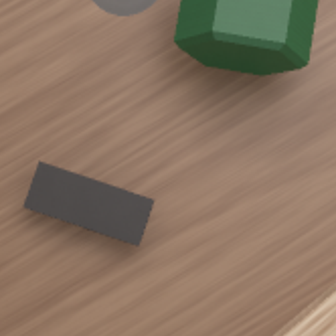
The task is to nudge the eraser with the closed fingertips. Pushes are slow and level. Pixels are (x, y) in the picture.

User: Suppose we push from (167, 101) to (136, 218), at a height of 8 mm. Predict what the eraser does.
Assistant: It slides, and turns clockwise by about 25° (seen from above).
